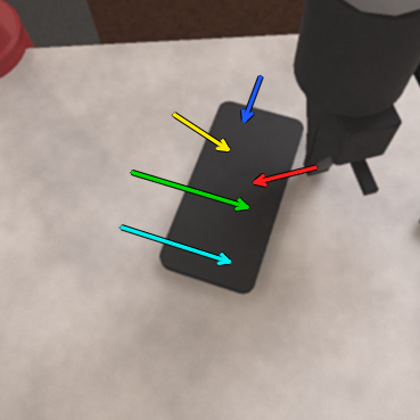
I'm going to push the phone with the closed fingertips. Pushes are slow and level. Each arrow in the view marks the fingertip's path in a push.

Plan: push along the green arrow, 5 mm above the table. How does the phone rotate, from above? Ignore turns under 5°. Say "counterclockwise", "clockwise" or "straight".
counterclockwise
